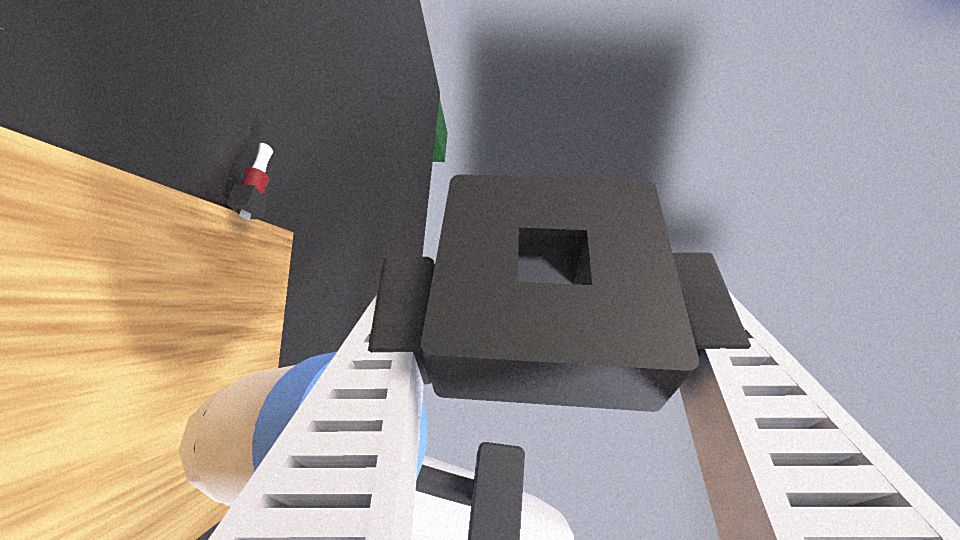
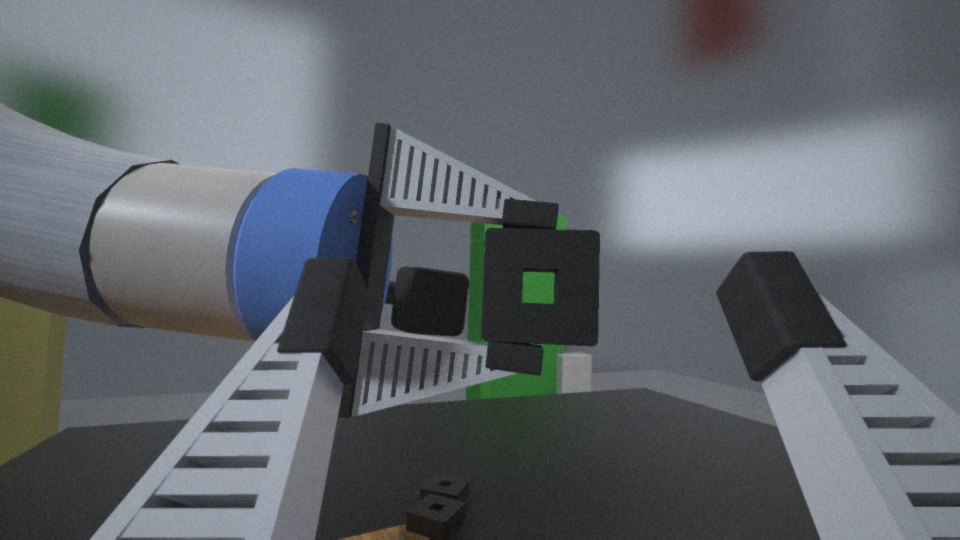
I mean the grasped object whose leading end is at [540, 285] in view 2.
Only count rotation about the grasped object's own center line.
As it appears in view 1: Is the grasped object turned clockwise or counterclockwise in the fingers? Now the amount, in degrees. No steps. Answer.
Clockwise, 4 deg

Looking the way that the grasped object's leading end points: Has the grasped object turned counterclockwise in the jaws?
No

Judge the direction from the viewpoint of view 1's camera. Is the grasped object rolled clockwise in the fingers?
Yes

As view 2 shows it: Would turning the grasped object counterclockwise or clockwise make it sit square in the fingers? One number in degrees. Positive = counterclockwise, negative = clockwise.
-4
